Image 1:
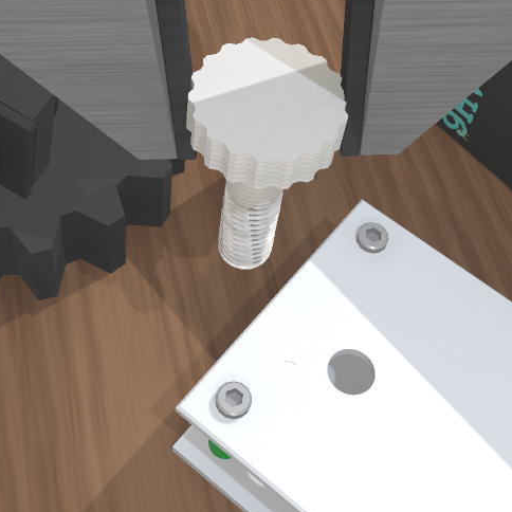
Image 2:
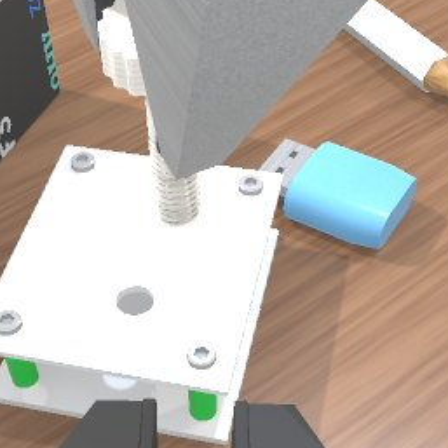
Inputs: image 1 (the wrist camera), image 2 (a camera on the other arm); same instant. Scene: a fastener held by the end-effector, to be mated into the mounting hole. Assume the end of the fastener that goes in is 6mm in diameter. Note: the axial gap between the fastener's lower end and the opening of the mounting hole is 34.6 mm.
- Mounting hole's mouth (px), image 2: [135, 300]

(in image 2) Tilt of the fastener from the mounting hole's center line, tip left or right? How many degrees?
0°

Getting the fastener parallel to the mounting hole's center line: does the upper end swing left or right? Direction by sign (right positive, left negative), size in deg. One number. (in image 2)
0
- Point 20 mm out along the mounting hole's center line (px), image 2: [124, 214]
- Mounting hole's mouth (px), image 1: [351, 371]
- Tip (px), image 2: [177, 212]
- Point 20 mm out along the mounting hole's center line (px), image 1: [378, 304]

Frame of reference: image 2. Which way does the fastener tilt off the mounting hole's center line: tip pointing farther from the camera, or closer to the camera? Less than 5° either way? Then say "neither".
neither
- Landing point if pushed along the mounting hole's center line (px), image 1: [223, 376]

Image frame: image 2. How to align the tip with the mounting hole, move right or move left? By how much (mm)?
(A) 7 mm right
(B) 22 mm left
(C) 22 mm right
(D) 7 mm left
D

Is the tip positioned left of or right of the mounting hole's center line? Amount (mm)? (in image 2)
Right, 7 mm
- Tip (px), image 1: [244, 246]

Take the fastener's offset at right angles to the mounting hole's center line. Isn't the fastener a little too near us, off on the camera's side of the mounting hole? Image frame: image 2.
Yes

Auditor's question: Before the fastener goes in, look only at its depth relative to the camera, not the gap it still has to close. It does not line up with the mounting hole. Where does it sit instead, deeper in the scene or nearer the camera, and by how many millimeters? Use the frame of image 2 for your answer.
Nearer the camera, 16 mm
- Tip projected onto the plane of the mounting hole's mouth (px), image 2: [186, 372]
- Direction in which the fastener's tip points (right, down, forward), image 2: [0.03, 0.57, 0.82]

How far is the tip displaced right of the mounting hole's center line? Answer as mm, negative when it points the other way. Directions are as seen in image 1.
-17

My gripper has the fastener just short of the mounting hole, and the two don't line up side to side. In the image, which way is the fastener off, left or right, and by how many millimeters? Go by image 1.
Left, 17 mm
